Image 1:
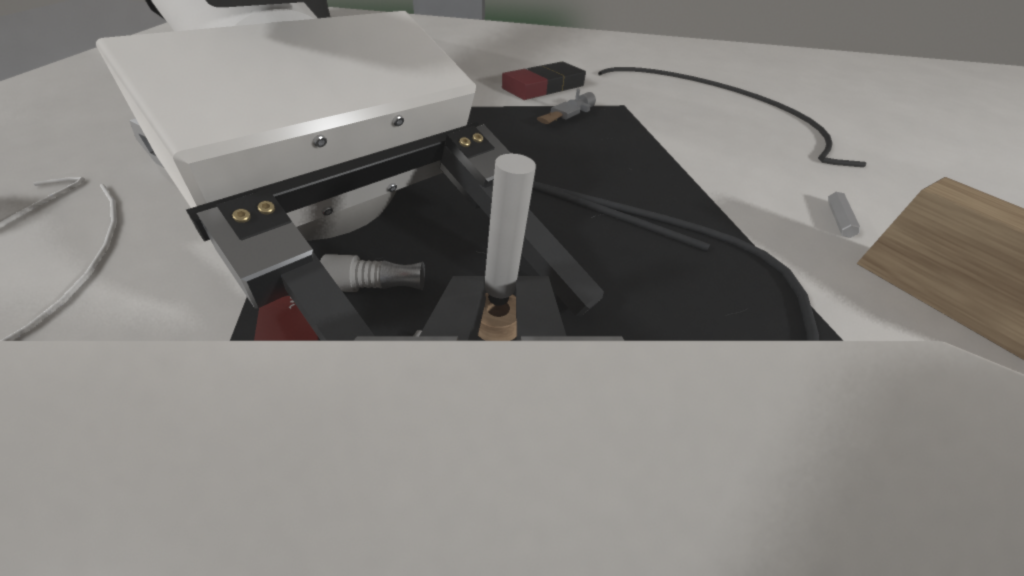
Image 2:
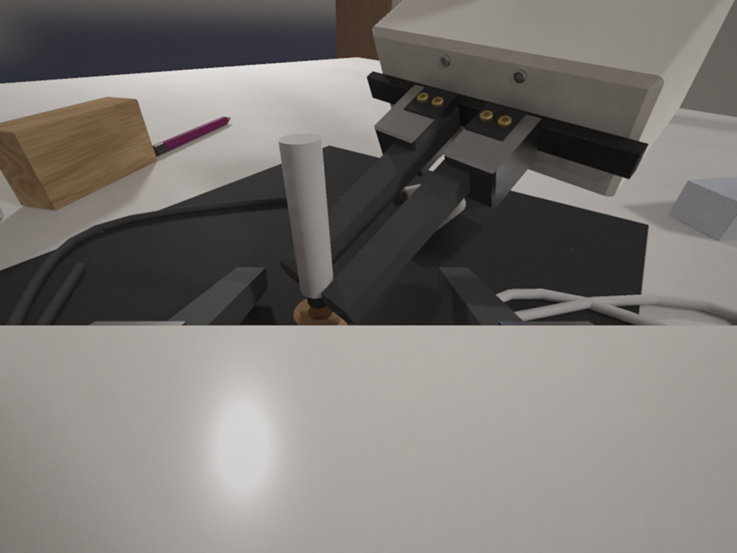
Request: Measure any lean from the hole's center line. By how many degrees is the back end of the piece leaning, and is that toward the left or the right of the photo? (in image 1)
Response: 3°, toward the right.
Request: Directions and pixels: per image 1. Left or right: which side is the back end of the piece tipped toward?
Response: Right
